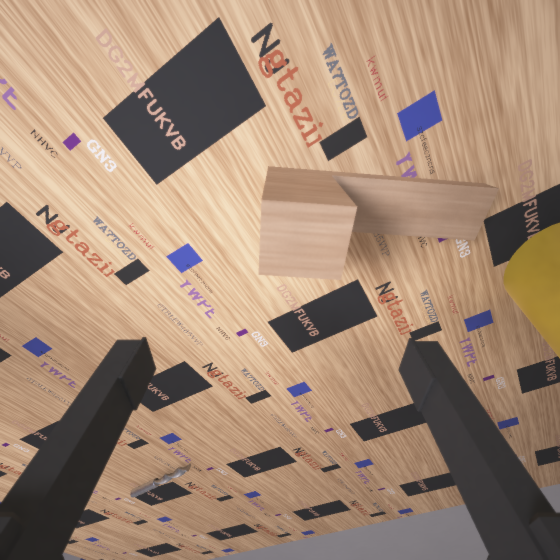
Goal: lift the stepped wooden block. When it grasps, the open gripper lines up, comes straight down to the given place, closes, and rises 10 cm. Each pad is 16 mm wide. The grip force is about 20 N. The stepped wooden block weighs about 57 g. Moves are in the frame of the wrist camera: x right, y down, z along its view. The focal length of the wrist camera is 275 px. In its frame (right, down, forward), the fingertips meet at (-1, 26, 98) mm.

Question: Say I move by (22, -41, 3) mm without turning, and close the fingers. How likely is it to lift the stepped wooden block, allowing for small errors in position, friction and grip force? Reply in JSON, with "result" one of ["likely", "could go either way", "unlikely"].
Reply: {"result": "could go either way"}

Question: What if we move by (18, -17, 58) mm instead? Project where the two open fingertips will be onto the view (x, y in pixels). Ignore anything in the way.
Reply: (232, 295) and (389, 296)

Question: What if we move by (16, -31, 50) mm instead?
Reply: (226, 270) and (392, 271)

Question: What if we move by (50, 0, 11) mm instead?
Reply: (293, 345) and (518, 346)

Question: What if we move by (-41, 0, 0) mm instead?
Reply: (35, 353) and (287, 354)
